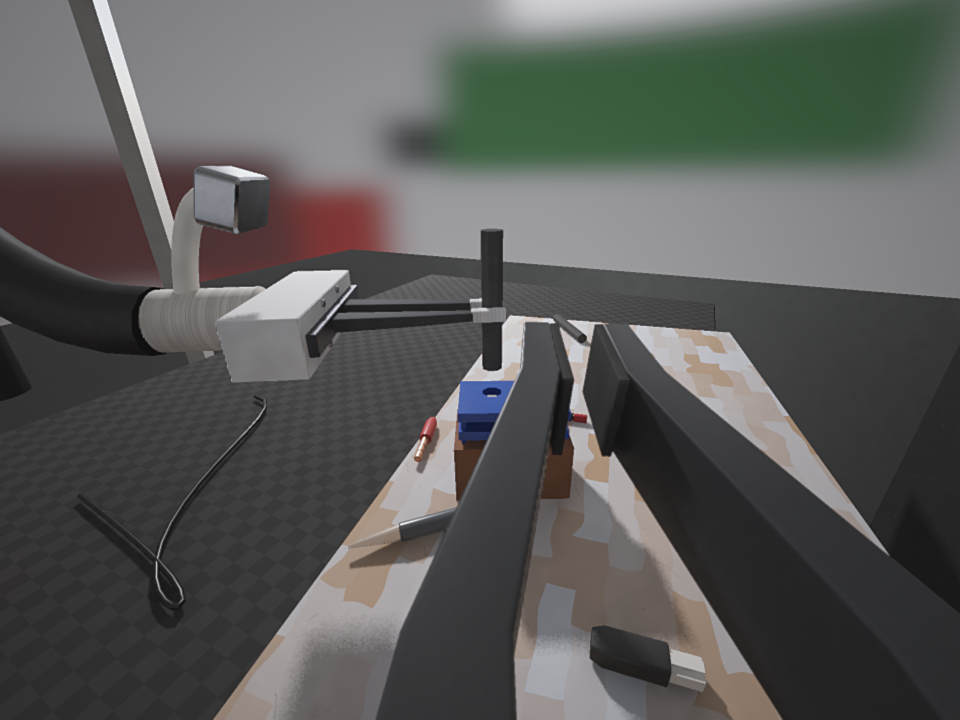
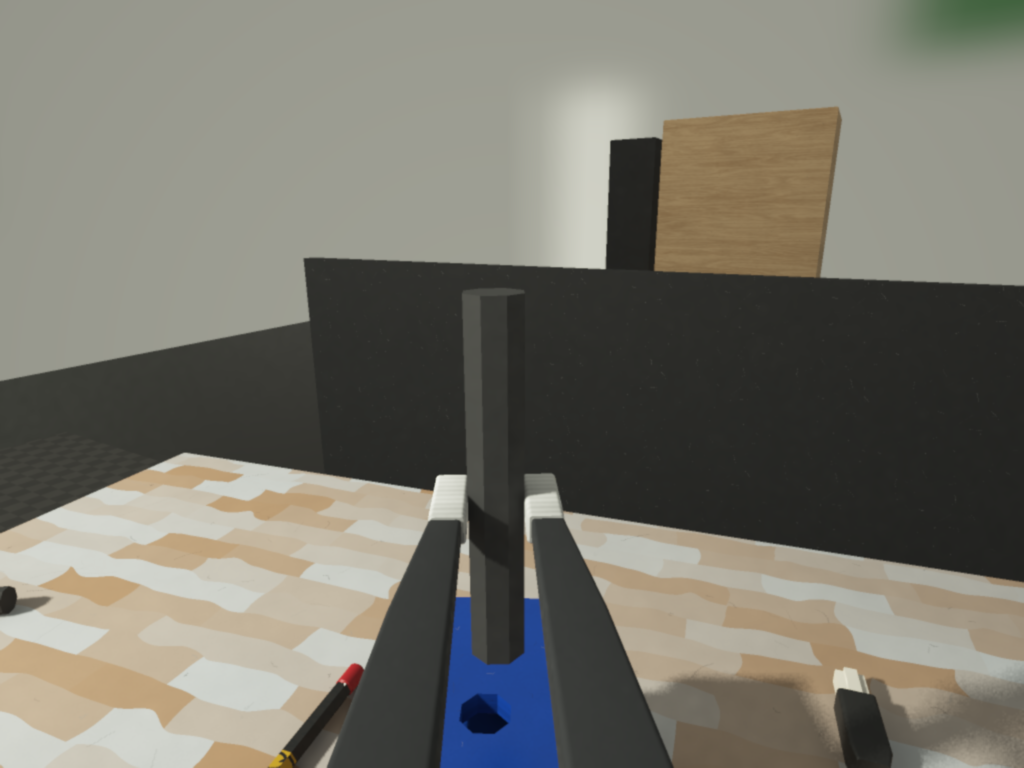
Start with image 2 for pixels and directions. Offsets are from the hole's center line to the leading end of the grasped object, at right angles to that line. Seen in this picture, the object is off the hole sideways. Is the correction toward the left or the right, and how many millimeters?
Toward the left, 4 mm
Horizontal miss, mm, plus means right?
4 mm
